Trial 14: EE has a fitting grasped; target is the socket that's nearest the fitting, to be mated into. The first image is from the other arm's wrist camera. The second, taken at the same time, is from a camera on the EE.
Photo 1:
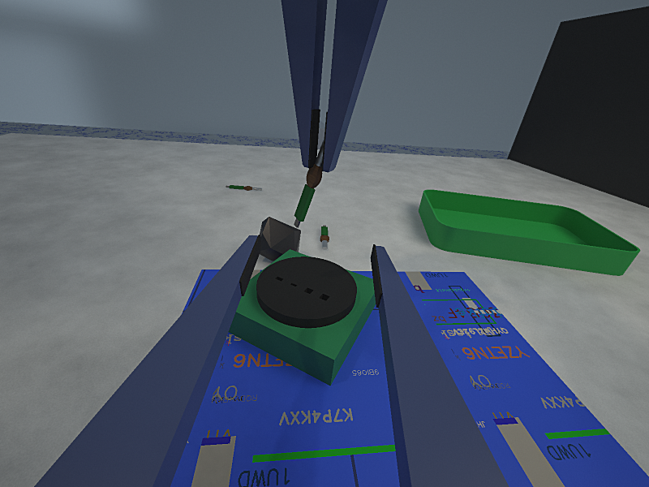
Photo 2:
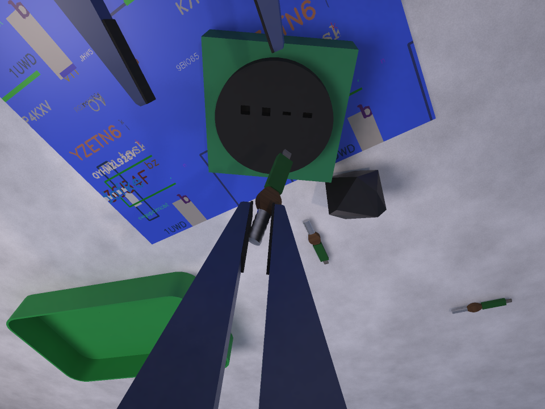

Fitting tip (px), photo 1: [296, 226]
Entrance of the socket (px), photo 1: [293, 284]
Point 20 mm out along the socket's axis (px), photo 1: [294, 263]
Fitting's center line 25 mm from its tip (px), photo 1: [307, 193]
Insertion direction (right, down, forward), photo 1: [-0.09, 0.87, 0.49]
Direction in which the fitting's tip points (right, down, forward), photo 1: [-0.36, 0.86, 0.38]
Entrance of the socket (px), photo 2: [286, 113]
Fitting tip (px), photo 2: [287, 152]
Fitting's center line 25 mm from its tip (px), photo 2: [275, 183]
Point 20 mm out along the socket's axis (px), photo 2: [286, 126]
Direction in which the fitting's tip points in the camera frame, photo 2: [0.26, -0.72, 0.64]
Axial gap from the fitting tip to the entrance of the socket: 49.0 mm
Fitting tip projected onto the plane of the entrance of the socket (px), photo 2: [288, 116]
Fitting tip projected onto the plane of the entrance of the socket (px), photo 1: [293, 282]
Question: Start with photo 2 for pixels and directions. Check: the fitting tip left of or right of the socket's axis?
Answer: Right
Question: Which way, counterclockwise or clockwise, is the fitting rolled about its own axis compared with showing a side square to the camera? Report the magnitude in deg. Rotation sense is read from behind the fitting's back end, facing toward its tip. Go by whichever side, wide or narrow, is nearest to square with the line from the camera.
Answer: Hard to tell from this view: probably between 40.0 degrees clockwise and 5.0 degrees clockwise. I'd look again from closer, or from another side.
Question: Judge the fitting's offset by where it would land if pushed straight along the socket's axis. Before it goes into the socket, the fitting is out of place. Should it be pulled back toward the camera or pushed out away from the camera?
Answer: Pulled back
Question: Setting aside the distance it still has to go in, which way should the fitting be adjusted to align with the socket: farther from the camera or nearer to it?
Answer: Nearer
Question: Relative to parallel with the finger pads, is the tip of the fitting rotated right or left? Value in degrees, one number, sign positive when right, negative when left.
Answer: +11.6
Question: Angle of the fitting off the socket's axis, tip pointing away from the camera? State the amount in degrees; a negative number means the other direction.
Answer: -11.5
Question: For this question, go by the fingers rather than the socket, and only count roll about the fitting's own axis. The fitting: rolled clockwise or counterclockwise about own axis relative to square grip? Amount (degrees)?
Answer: Unclear from this view: probably between 60.0 degrees clockwise and 26.0 degrees clockwise. I'd look again from closer, or from another side.
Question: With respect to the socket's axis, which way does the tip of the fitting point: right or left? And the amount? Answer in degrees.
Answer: 12.2 degrees right
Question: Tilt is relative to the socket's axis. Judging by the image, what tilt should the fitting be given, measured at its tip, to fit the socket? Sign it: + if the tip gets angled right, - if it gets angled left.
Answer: -12.2°
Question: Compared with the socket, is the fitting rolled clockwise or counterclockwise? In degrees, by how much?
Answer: Unclear from this view: somewhere between 38.0 degrees clockwise and 3.0 degrees clockwise. A closer look or another angle would help.
